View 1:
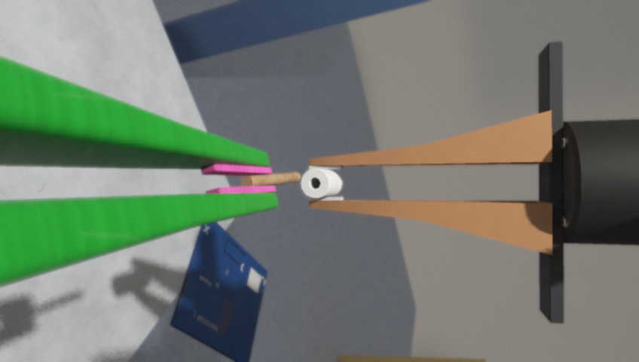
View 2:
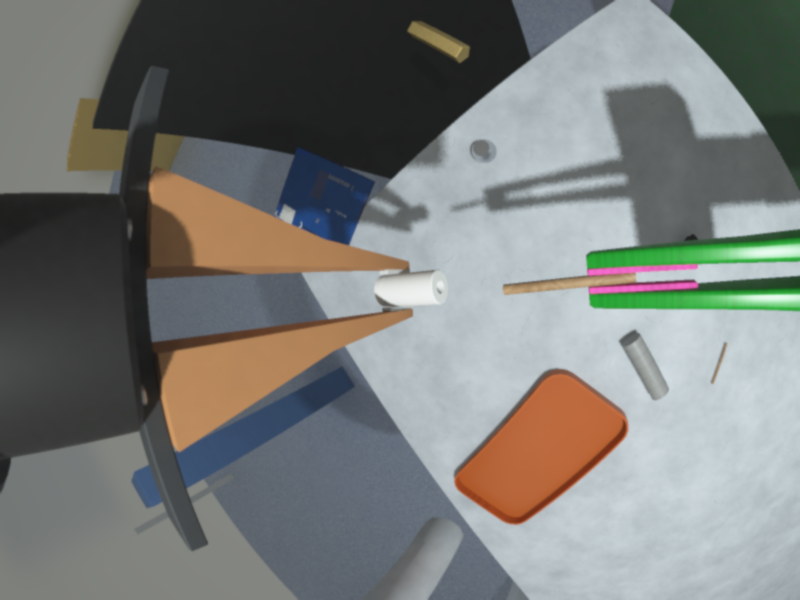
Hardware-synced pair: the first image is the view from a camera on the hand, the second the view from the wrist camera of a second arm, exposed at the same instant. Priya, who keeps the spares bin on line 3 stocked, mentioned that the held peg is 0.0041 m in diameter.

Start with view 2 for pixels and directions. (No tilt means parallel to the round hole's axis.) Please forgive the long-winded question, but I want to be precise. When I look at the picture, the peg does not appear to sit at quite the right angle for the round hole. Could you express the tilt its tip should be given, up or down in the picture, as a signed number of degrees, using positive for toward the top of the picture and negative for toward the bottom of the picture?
+2°
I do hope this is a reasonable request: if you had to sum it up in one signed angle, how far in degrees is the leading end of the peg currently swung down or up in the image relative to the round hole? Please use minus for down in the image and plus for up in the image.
-2°
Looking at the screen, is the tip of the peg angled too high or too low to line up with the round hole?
Too low
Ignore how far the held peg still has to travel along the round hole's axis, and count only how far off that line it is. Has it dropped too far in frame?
Yes
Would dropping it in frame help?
No
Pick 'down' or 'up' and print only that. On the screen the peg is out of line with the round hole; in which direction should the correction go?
up
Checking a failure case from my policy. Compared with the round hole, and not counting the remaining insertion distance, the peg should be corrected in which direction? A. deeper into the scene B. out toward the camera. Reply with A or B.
B
